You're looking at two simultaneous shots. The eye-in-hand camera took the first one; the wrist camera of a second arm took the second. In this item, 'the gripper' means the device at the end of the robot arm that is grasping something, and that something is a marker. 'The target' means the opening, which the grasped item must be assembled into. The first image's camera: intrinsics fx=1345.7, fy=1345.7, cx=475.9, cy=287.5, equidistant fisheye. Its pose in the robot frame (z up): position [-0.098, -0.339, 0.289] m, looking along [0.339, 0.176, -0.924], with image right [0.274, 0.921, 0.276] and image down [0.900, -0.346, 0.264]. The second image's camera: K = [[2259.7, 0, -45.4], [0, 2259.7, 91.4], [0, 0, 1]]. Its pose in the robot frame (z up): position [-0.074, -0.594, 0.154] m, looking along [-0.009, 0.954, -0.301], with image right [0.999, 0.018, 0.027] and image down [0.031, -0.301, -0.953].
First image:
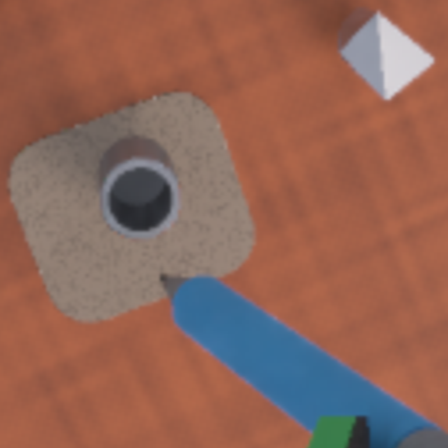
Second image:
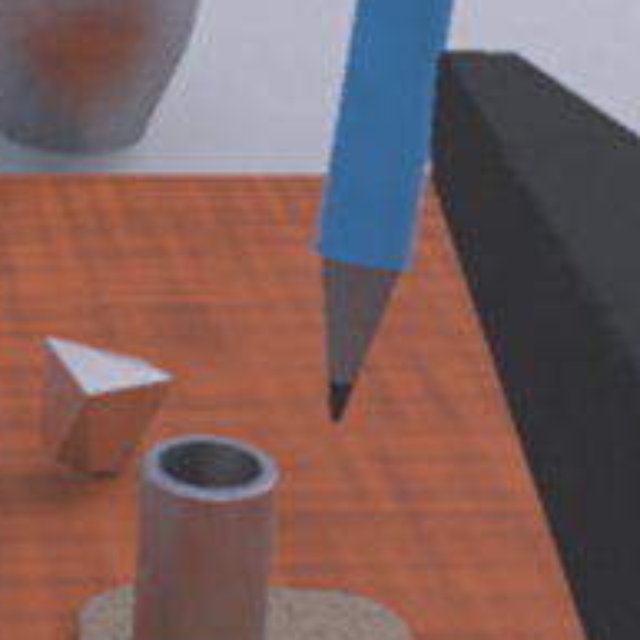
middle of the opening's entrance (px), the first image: (140, 199)
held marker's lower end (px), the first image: (162, 277)
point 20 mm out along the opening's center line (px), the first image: (144, 222)
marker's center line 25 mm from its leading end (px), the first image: (213, 314)
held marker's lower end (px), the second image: (334, 421)
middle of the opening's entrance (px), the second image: (209, 464)
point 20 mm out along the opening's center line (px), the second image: (220, 310)
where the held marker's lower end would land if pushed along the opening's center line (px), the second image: (330, 472)
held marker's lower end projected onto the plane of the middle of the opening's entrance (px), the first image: (160, 268)

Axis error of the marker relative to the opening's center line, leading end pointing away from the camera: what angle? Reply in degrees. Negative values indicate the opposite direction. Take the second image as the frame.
-17

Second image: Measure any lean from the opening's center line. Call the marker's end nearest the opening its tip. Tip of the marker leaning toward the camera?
Yes

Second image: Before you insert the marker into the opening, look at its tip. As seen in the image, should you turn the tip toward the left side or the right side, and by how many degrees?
The right side, 5 degrees

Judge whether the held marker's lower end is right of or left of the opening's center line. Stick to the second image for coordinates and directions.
right

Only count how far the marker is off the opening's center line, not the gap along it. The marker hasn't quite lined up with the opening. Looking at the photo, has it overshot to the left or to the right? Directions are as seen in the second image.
It has overshot to the right.

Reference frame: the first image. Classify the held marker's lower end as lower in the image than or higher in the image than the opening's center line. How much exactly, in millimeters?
lower, 14.0 mm

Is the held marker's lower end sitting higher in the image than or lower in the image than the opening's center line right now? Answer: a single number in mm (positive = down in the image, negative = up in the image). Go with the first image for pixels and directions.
14.0
